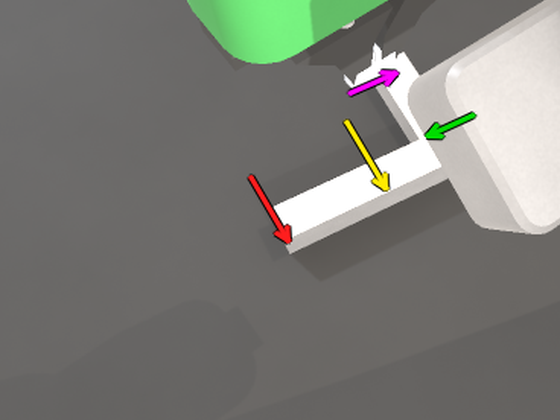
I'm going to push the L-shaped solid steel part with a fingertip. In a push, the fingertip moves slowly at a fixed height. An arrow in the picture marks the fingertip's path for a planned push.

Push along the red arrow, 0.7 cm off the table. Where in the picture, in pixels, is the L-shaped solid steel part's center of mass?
[386, 158]

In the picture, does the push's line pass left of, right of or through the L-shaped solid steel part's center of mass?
Left of it

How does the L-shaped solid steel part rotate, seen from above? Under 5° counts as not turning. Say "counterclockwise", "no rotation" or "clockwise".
counterclockwise
